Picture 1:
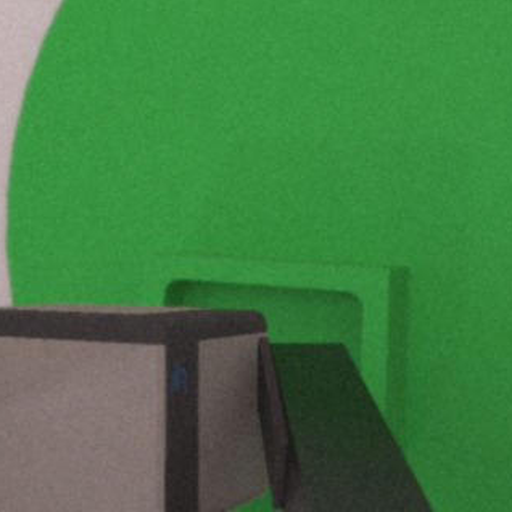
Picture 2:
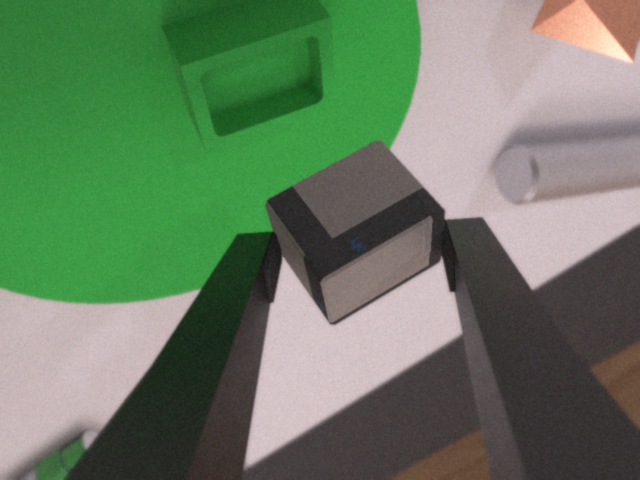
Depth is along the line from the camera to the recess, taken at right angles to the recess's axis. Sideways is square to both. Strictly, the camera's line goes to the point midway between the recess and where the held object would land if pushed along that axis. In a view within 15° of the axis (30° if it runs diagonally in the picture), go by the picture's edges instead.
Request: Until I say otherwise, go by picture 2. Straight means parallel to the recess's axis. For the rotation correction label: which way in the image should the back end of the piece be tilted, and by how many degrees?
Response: Left, 7°

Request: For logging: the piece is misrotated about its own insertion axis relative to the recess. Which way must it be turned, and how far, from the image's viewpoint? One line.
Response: clockwise 3 degrees

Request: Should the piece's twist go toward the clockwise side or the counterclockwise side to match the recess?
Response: clockwise

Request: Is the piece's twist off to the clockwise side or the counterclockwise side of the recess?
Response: counterclockwise
